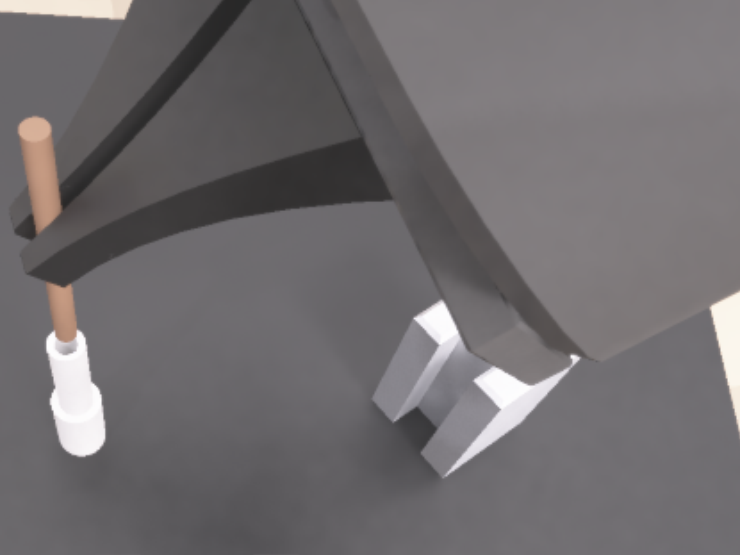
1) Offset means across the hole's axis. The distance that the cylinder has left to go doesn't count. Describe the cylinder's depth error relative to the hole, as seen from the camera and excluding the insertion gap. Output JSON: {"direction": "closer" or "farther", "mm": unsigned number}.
{"direction": "closer", "mm": 1.9}

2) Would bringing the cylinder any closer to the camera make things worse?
Yes
